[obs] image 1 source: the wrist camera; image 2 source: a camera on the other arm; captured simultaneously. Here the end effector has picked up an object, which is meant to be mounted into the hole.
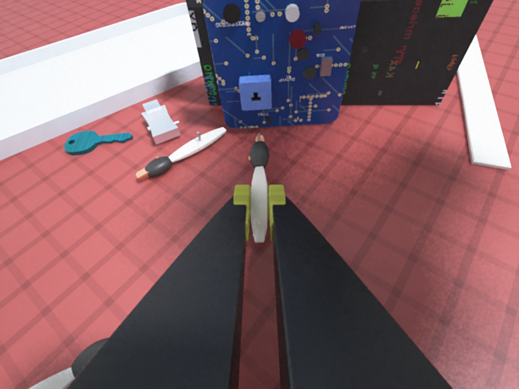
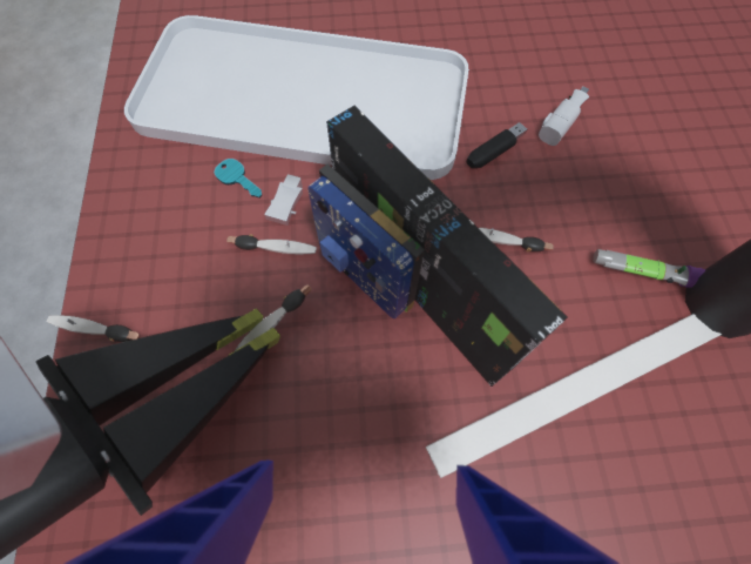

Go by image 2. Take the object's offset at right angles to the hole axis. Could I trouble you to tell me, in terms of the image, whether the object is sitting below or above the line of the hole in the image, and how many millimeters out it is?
Below, 5.0 mm
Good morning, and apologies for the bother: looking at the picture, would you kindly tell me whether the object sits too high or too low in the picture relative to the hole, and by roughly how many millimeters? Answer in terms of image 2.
Too low, by 5.0 mm
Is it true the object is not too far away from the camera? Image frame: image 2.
No
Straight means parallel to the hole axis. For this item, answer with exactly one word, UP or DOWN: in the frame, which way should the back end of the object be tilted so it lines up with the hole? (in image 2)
UP
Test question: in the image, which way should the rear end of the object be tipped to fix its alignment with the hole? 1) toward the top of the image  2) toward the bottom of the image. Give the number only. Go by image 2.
1
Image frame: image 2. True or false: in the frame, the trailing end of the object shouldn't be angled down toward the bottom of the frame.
True
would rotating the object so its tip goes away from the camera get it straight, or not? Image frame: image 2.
yes
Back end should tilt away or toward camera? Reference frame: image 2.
toward
